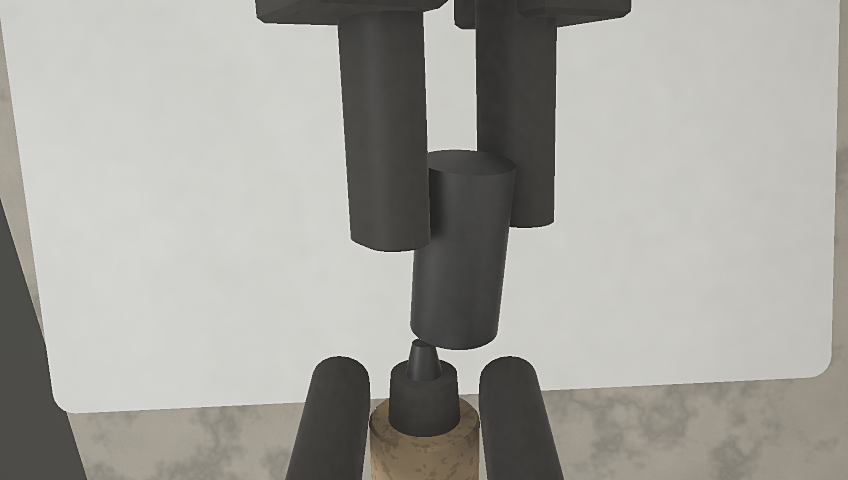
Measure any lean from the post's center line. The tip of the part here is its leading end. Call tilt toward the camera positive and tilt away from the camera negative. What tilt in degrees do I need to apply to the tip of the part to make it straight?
+6.6°
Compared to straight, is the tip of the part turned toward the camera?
No
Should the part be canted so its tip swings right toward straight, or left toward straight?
Right
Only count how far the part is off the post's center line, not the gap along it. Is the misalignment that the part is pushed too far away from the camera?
Yes
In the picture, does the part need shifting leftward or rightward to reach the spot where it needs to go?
It needs shifting leftward.
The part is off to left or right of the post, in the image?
Right
